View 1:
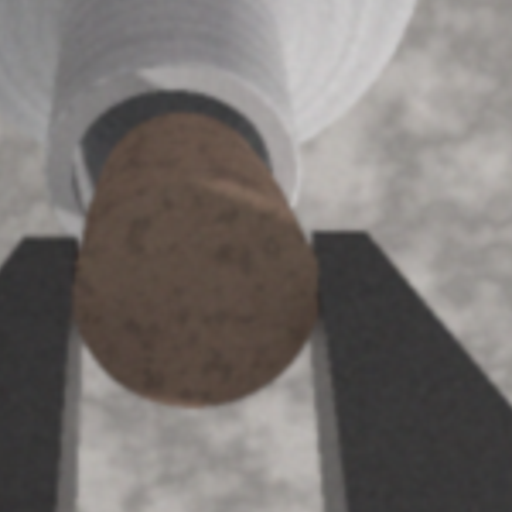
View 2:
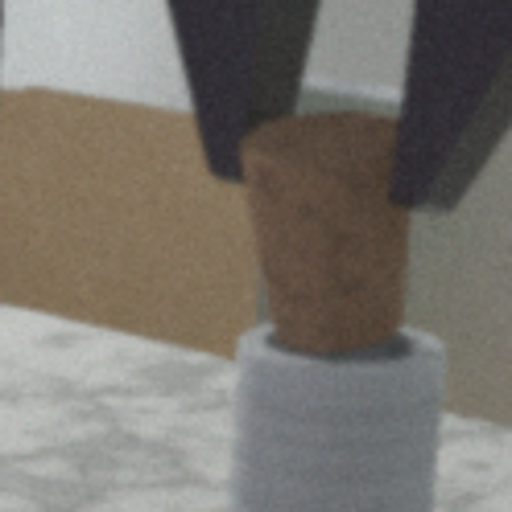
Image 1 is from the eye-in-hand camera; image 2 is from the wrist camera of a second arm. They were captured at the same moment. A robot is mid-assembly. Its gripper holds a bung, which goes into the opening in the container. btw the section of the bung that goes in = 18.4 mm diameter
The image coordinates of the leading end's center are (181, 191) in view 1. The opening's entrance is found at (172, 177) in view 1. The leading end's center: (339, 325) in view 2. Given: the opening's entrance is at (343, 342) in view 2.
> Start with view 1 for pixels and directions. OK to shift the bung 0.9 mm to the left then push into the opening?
No. Swing the bung's rear end 3° to the left and 13° away from the viewer, pivoting on its leading end. Then make that move, and guide it straight in.
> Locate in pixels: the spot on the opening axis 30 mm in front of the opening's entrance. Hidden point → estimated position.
(173, 386)
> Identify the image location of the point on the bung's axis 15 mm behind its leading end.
(190, 252)
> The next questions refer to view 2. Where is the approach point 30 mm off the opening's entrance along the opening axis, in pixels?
(362, 97)
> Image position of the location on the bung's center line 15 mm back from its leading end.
(330, 209)
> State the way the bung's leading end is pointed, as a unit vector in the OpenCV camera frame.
[0.03, 0.96, 0.27]
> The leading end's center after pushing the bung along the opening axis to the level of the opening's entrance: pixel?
(338, 340)
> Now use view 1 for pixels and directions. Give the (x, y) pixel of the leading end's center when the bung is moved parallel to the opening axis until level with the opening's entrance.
(181, 180)
